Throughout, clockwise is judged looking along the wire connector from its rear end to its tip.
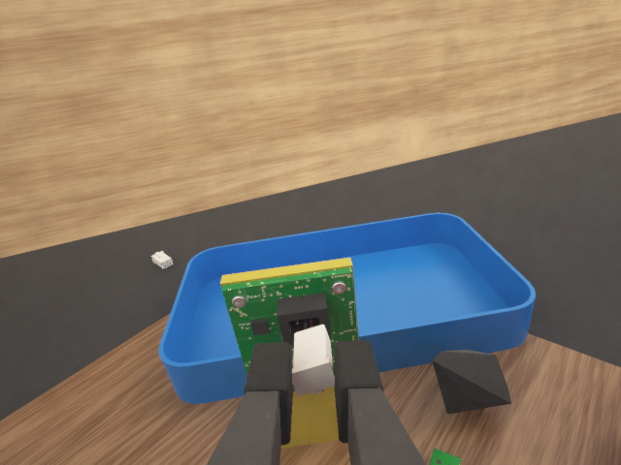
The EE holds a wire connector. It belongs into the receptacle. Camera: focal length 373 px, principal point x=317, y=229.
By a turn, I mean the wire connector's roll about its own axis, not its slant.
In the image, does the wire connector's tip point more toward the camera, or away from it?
away
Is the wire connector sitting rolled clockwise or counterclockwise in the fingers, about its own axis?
counterclockwise
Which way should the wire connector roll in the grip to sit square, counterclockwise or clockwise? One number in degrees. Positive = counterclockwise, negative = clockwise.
-17.8
